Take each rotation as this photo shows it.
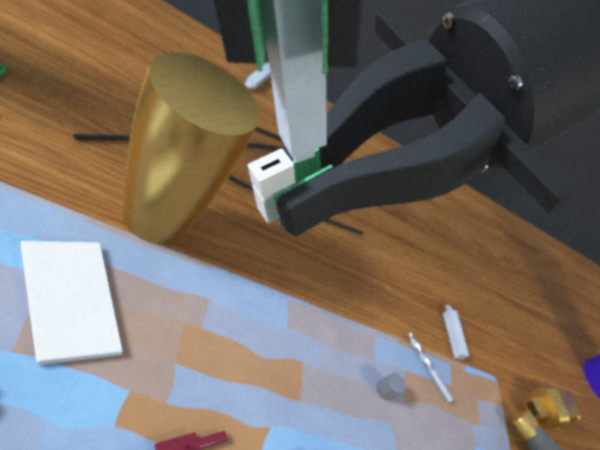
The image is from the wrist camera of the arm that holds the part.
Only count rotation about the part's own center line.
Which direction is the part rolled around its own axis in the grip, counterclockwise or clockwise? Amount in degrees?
Counterclockwise, 27°
